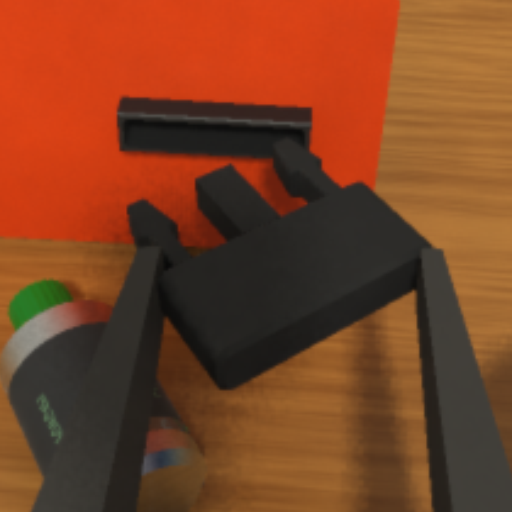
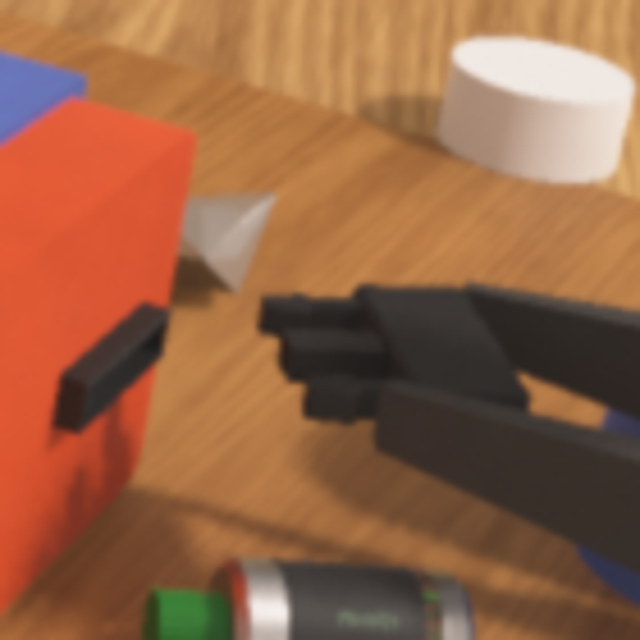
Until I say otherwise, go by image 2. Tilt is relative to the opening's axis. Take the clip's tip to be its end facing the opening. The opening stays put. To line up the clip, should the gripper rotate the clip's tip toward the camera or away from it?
Rotate the tip 31° away from the camera.
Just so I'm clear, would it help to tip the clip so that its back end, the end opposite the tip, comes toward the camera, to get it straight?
Yes
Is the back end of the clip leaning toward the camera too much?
No
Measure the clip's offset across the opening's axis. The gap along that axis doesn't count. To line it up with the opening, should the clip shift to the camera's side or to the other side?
the other side
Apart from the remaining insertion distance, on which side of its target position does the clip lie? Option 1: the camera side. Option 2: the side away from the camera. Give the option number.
1
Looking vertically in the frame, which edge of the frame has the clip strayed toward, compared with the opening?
The top edge
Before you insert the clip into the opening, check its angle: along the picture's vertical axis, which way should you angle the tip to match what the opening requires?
Up
